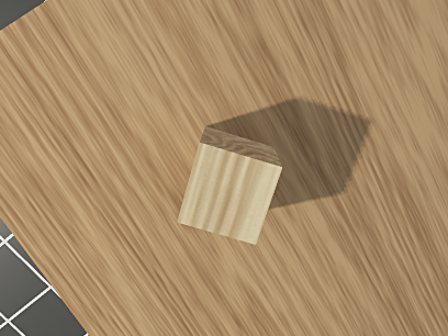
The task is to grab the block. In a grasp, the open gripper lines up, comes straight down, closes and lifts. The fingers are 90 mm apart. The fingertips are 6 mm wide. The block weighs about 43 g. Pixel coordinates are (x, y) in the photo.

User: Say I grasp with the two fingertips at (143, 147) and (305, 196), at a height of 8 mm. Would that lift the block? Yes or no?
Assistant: Yes
